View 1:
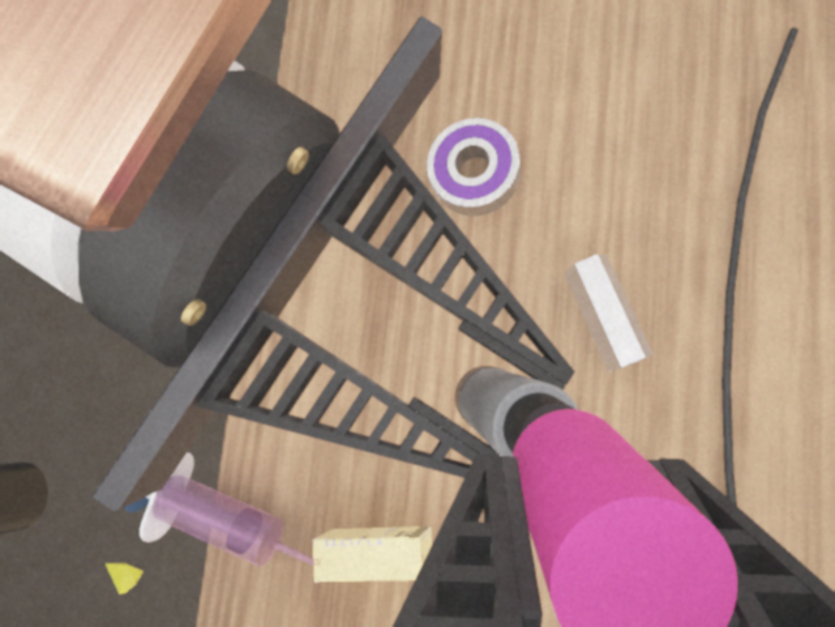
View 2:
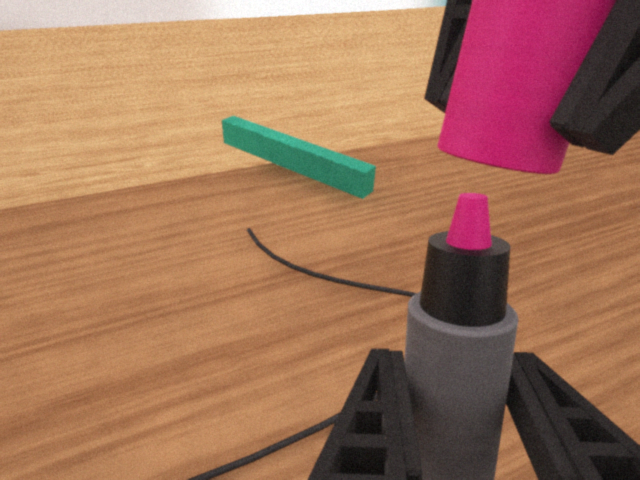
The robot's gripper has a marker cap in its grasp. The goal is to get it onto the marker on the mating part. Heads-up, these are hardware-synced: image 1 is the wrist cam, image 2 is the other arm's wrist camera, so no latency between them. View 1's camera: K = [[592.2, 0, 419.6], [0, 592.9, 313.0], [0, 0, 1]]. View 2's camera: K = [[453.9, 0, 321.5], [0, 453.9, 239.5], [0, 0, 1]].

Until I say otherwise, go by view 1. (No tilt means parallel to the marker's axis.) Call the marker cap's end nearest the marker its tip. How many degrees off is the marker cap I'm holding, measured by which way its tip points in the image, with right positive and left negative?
7°
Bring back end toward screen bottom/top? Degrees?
Toward screen top, 6°
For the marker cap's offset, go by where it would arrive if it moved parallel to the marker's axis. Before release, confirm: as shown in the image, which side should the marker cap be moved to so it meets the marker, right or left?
Right
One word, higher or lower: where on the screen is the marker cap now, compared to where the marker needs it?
lower
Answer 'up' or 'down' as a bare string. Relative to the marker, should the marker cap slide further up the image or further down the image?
up
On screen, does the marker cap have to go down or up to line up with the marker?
Up
